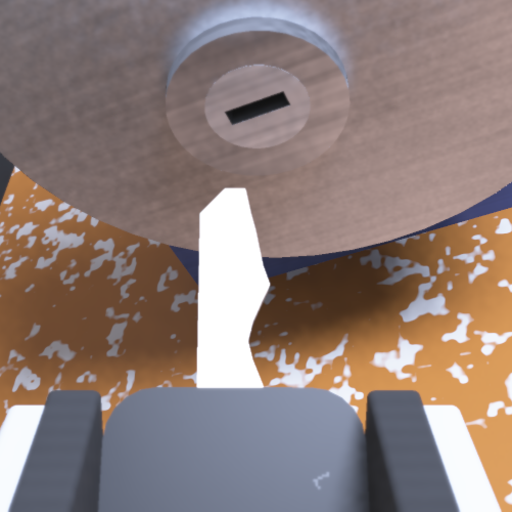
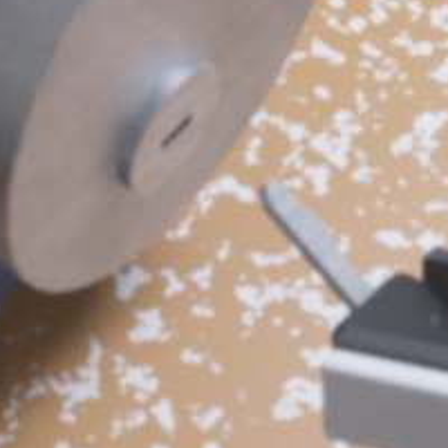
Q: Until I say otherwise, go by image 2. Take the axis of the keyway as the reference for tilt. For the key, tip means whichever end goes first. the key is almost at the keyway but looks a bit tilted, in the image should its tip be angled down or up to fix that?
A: its tip should be angled down.
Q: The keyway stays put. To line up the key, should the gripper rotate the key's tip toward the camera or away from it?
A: Rotate the tip 11° away from the camera.
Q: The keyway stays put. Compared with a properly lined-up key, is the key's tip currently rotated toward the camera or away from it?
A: The tip is rotated 11° toward the camera.
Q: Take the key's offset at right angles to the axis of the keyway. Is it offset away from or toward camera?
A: Toward
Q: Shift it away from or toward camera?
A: Away
